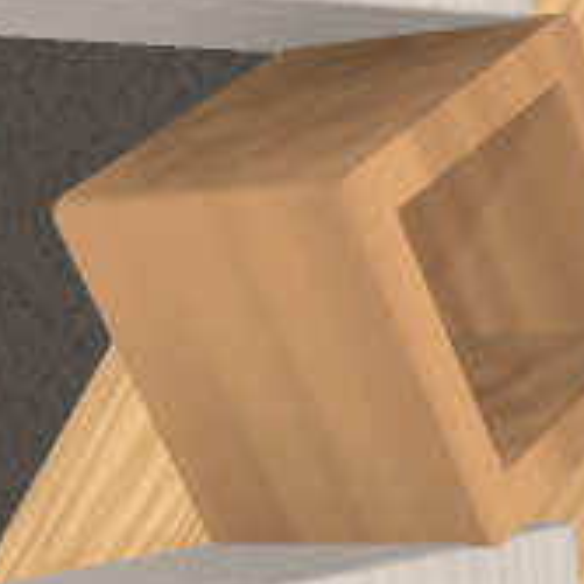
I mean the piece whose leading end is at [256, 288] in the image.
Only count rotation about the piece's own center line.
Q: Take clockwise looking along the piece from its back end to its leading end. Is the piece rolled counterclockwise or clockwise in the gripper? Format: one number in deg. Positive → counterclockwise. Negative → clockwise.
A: +26
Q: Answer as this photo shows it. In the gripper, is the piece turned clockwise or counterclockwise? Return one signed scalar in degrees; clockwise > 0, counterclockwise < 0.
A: -26
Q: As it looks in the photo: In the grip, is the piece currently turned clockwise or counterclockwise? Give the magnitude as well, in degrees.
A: 26 degrees counterclockwise
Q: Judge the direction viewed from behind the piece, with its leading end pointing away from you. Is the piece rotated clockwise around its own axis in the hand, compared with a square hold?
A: No
